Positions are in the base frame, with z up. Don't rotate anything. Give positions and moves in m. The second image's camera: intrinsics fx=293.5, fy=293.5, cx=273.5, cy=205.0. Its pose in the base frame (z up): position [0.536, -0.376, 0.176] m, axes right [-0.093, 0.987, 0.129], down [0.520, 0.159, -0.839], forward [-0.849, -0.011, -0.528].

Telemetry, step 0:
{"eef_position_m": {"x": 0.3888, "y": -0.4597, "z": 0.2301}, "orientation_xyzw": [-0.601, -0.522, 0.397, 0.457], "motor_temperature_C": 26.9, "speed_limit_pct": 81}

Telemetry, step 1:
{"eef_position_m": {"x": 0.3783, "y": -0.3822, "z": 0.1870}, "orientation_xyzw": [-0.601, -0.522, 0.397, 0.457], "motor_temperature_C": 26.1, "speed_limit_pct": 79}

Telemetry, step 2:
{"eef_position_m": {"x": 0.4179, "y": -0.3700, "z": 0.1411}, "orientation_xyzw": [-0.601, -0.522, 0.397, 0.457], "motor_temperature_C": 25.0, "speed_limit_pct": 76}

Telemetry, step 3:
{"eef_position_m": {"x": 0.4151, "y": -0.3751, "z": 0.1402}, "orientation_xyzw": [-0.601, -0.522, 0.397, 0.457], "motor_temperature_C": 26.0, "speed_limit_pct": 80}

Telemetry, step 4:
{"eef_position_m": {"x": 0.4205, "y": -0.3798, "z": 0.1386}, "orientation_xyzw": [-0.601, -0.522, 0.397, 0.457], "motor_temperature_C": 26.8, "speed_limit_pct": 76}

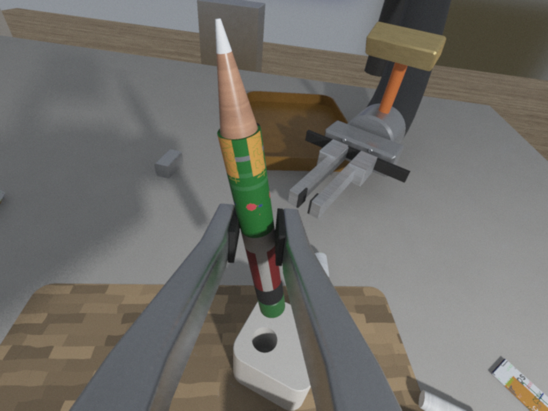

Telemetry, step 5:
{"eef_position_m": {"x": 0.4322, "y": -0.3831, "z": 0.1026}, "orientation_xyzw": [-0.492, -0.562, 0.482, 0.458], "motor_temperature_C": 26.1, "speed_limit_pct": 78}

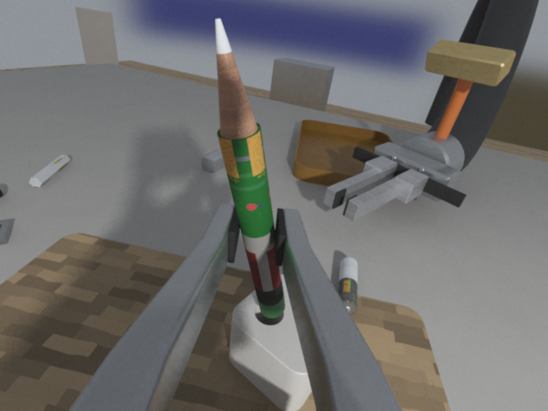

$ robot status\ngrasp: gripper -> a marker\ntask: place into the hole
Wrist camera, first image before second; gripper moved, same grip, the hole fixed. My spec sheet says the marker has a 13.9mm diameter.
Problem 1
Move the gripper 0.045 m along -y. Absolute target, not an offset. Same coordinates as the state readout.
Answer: {"x": 0.4322, "y": -0.4281, "z": 0.1026}

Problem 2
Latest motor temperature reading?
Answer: 26.1 C
